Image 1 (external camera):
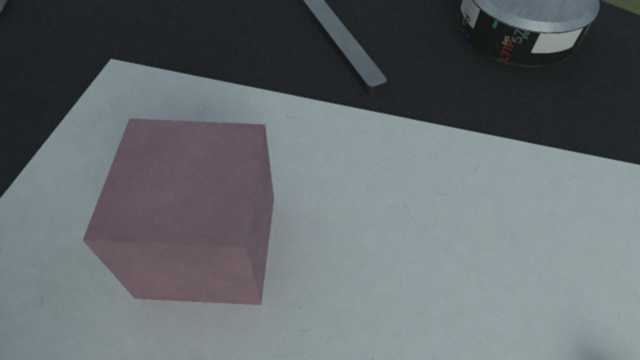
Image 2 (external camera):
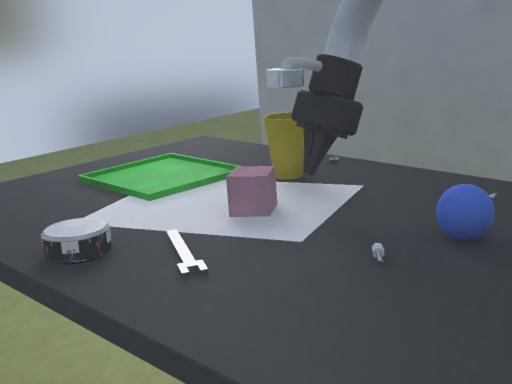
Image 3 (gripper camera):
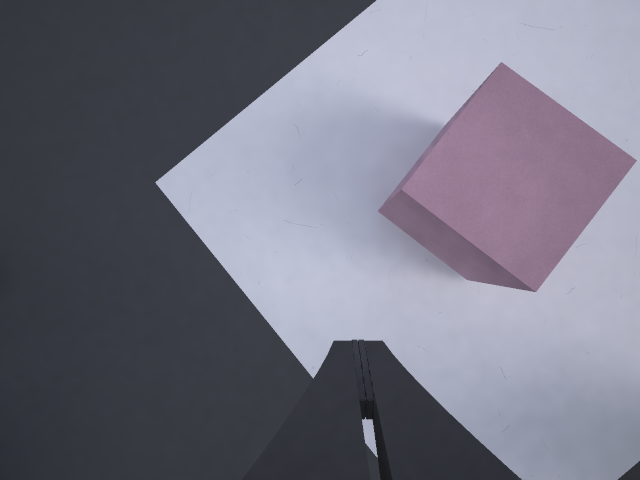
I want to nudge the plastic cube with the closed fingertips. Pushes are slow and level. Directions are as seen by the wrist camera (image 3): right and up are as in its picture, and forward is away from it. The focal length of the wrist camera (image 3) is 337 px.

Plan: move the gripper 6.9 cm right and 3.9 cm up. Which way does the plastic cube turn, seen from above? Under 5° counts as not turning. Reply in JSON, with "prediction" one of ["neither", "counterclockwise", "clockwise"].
{"prediction": "counterclockwise"}
